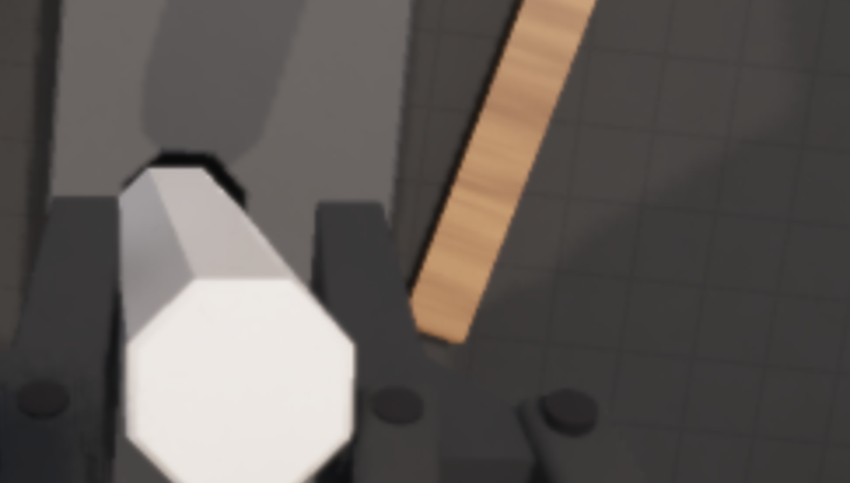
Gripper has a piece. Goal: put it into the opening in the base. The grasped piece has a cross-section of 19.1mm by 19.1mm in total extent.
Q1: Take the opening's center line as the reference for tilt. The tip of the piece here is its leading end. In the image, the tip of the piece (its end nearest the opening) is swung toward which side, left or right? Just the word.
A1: left
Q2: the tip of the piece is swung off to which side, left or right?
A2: left
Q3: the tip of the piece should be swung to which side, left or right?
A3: right
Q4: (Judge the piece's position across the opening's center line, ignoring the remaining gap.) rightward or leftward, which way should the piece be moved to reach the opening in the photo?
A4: rightward
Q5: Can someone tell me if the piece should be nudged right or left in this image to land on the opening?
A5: It should be nudged right.
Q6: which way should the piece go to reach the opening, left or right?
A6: right
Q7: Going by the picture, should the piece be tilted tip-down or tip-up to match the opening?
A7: tip-up
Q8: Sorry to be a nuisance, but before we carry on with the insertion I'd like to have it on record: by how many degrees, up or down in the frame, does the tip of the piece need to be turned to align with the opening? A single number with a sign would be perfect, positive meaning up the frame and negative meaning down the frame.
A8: +2.1°
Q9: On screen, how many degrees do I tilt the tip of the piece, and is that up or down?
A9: 2.1°, up
